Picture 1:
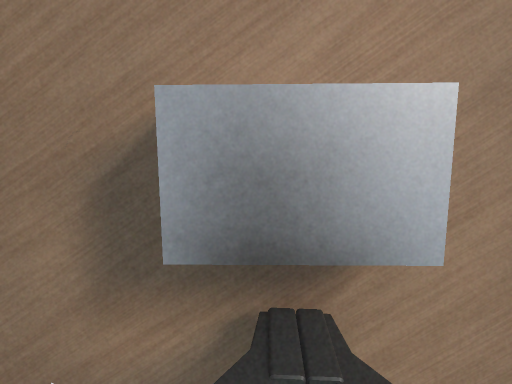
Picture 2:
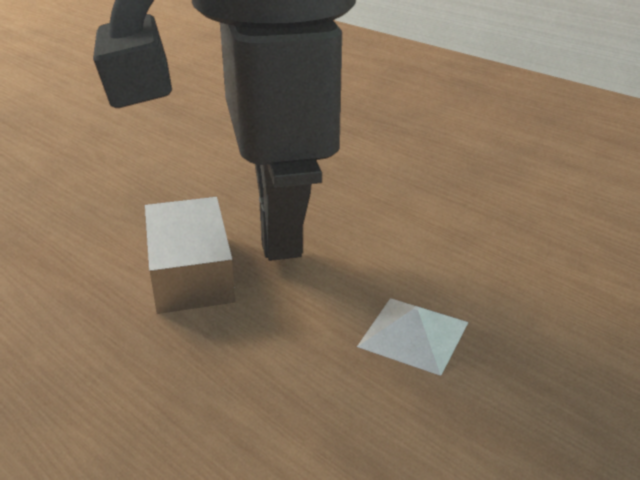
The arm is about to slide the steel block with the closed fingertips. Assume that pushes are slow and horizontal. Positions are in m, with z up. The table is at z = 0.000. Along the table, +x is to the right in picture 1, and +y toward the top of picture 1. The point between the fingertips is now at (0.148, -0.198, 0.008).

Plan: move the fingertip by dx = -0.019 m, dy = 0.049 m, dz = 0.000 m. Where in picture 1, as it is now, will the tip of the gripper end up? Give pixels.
(226, 176)

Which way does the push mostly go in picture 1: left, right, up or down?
up

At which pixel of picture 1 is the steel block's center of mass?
(298, 171)

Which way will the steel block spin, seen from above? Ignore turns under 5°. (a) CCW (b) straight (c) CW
c

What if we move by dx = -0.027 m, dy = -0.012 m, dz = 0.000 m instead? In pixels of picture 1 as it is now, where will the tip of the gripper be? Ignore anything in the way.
(203, 376)
